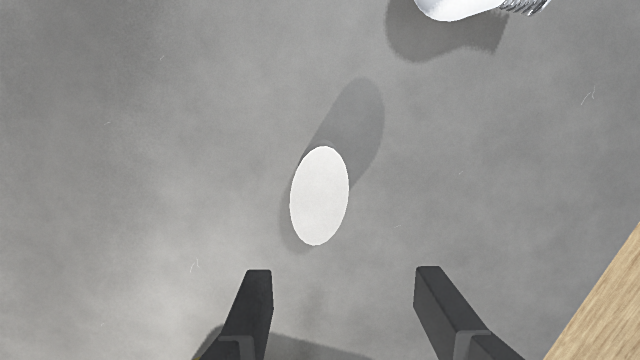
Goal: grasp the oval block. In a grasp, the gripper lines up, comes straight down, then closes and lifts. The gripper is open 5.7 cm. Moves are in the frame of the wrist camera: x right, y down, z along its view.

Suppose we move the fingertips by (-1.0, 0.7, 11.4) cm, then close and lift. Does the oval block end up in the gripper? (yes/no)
no

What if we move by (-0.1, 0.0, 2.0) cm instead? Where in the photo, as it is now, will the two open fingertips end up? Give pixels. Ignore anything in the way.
(276, 274) and (397, 271)

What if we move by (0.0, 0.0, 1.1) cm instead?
(276, 280) and (404, 277)

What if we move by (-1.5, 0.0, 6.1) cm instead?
(264, 252) and (356, 250)

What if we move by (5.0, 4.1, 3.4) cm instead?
(378, 342) and (486, 340)

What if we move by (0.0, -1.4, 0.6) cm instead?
(275, 252) and (409, 250)

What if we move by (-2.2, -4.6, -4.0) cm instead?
(160, 173) and (379, 169)

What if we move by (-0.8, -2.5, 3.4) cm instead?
(267, 217) and (376, 215)
